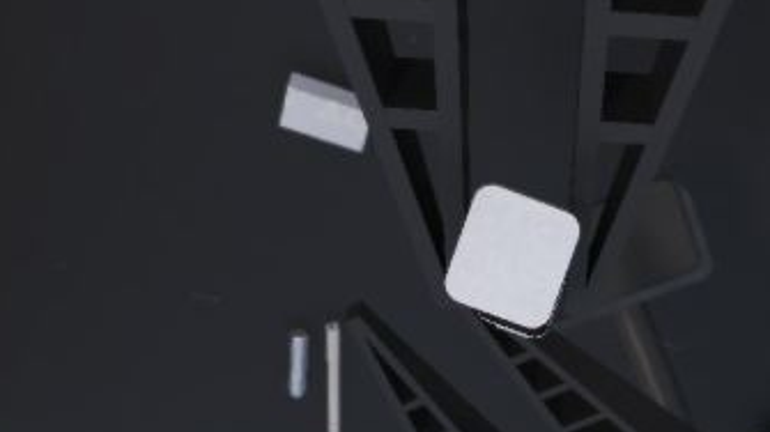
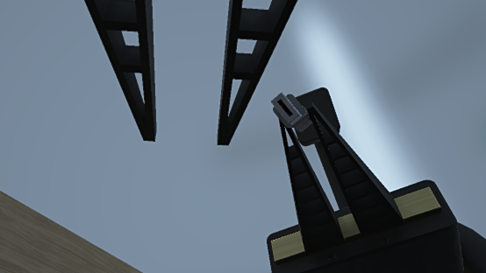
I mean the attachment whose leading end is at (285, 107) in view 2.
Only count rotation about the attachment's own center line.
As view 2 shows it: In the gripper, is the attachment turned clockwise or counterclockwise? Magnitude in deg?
counterclockwise, 17°
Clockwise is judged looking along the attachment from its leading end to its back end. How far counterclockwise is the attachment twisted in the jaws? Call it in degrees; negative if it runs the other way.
17
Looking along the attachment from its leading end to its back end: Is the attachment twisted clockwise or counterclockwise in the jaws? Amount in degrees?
counterclockwise, 17°
